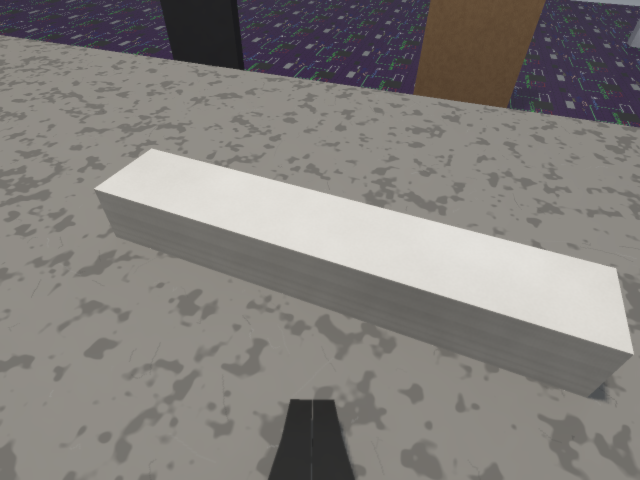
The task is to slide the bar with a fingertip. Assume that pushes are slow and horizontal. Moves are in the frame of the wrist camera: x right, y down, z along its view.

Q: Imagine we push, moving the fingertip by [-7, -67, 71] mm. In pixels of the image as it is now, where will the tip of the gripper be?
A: [301, 203]

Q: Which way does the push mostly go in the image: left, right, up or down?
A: up

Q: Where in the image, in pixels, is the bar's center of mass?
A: [329, 250]

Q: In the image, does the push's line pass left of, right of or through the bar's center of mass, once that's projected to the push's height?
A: Left of it

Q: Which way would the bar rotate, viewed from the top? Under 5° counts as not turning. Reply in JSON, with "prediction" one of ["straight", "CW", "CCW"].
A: {"prediction": "CW"}
